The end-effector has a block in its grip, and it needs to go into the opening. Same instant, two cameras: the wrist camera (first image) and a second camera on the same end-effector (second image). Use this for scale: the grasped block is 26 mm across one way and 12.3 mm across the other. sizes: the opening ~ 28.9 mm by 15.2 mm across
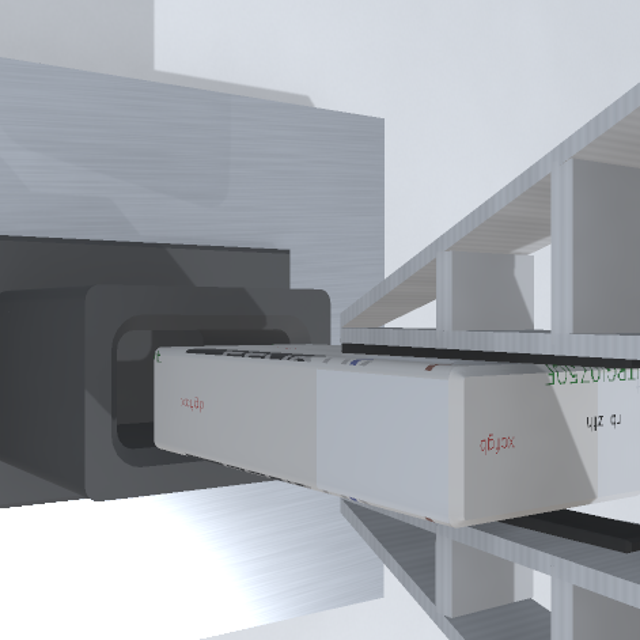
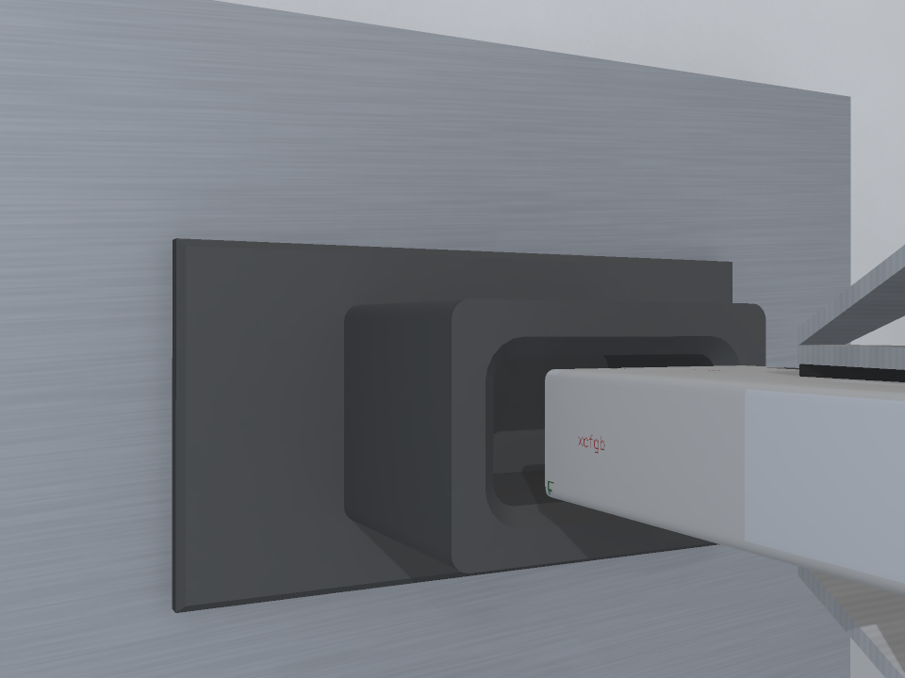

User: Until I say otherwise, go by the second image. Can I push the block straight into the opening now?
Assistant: Yes. It's lined up and straight, so push it straight in.
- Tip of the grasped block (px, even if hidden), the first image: (236, 393)
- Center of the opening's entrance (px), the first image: (218, 387)
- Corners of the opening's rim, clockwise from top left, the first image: (125, 330), (300, 329), (300, 436), (125, 452)
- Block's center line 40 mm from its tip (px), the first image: (545, 435)
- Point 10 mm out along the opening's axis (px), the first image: (269, 393)
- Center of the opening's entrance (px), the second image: (622, 427)
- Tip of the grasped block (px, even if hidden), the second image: (649, 427)
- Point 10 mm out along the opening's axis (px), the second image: (685, 437)
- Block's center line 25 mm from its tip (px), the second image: (848, 455)
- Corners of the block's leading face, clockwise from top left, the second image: (547, 376), (740, 372), (740, 472), (547, 488)
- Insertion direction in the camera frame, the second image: [-0.45, 0.00, 0.89]
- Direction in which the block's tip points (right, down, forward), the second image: [-0.46, 0.00, 0.89]
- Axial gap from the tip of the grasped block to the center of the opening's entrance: 4 mm
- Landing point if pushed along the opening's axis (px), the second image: (624, 423)
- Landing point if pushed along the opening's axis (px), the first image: (216, 390)

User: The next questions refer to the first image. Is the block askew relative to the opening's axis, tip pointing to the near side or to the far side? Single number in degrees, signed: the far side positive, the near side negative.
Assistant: 0
